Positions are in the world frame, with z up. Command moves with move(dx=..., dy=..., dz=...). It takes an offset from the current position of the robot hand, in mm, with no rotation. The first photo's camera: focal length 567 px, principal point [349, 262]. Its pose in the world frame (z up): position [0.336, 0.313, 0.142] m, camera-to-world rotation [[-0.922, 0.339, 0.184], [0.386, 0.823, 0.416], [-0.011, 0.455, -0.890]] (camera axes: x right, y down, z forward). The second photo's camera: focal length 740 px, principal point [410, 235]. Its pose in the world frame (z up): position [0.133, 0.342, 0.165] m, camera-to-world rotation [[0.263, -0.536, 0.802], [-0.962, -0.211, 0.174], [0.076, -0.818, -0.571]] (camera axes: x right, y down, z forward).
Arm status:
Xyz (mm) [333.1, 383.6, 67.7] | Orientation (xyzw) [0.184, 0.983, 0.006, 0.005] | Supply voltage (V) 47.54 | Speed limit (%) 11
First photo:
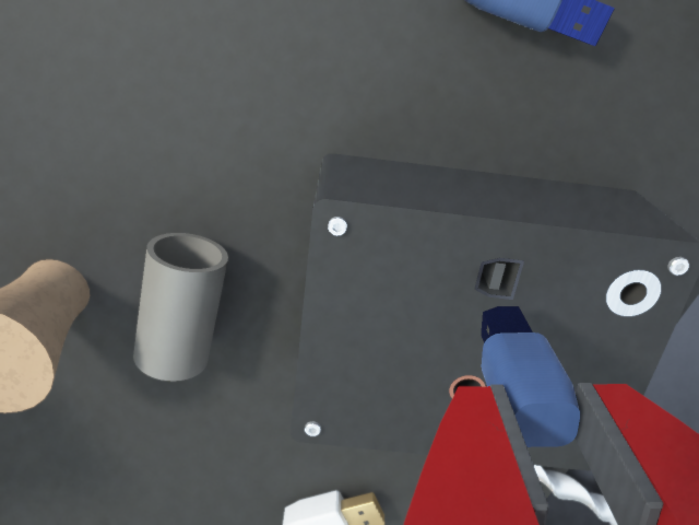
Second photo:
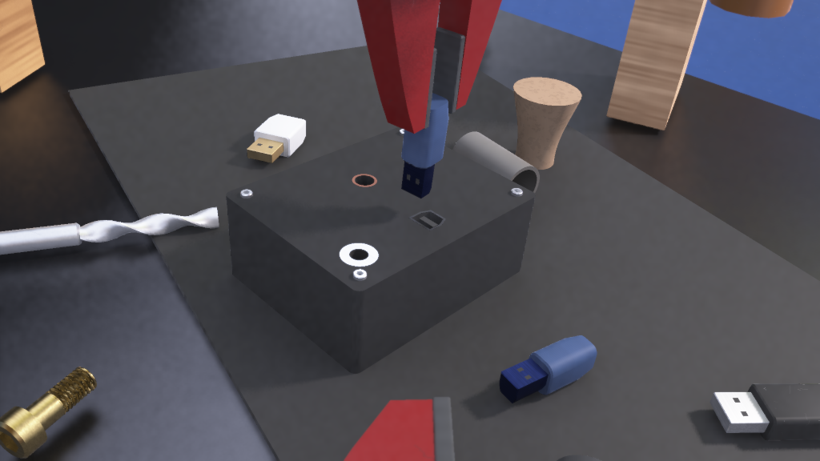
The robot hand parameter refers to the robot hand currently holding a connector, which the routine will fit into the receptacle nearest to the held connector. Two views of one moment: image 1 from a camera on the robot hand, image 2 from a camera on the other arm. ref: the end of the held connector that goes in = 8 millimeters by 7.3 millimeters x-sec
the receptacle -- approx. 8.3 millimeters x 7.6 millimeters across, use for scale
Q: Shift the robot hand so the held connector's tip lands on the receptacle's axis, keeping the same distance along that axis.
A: move(dx=-3.2, dy=-5.3, dz=0.0)
